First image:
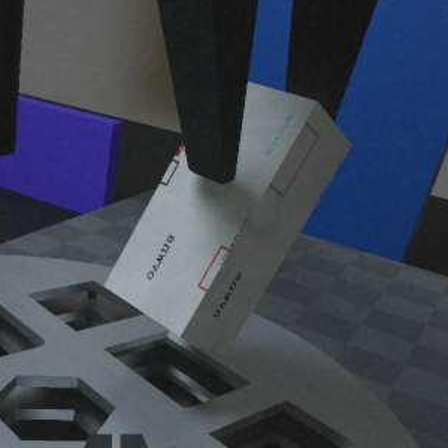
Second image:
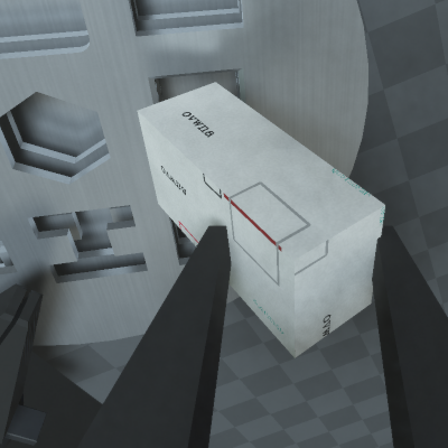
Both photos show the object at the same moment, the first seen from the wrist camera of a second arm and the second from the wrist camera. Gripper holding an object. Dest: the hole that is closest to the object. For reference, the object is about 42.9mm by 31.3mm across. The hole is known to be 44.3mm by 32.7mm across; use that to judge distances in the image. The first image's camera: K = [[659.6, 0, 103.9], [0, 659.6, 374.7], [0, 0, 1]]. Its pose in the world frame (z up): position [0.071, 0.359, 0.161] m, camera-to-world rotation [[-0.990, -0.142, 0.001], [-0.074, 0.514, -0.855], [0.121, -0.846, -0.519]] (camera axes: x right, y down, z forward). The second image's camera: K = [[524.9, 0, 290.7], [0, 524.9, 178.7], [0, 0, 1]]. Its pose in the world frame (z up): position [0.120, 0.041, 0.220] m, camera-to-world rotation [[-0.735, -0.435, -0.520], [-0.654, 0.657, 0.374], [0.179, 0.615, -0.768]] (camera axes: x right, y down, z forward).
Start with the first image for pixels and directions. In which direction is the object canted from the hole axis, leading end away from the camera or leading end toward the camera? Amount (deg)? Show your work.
If it were straight, the object would be seen about 64° from end-on
It's seen about 85° from end-on
Its rear end leans 85 - 64 = 21° away from the camera, so its leading end points toward the camera
Answer: Toward, 21 degrees
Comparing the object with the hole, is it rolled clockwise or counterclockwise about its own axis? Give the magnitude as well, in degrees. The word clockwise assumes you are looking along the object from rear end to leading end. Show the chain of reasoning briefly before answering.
Across its leading end, its midline runs from [128, 297] to [203, 346]
Matched to the hole, that would run from [128, 297] to [203, 346]
So it's rolled about 0°
Answer: 0 degrees
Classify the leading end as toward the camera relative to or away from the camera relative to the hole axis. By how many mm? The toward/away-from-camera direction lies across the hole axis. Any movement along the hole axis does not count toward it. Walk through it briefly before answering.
The first image: leading end at [164, 320], hole at [176, 365]
The second image: leading end at [186, 144], hole at [203, 125]
Let g be the gap along the axis, d the offset away from the first image's camera, and s the offset to the right in the first image
s ≈ -8.0 mm
In the first image it looks 15.8 mm out along the axis: 0.87 g + 0.49 d + 0.01 s = 15.8
In the second image it looks 6.9 mm out along the axis: 0.54 g - 0.59 d + 0.61 s = 6.9
Solving: g = 19.5 mm, d = -2.2 mm
Answer: Toward, 2.2 mm
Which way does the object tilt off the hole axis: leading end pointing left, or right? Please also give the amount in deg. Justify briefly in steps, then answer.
Leading end at [164, 320]
50 mm back along its center line: [232, 201]
If it were straight, that would be at [188, 189]
The difference has a component of 46.2 px right
At about 2.86 px/mm, that's 46.2 / 2.86 = 16.2 mm
Its rear end leans asin(16.2 / 50) = 19° that way, so its leading end points left
Answer: Left, 19 degrees
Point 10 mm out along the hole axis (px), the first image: [180, 343]
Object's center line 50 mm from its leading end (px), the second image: [263, 215]
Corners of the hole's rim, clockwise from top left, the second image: [154, 81], [238, 73], [246, 162], [171, 171]
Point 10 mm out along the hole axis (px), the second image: [204, 138]
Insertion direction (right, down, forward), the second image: [-0.18, -0.62, 0.77]
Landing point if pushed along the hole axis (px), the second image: [184, 117]
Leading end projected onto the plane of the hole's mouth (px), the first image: [155, 364]
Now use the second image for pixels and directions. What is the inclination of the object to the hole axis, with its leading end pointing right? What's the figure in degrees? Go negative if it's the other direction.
-28
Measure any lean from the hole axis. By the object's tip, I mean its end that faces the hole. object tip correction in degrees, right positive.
28
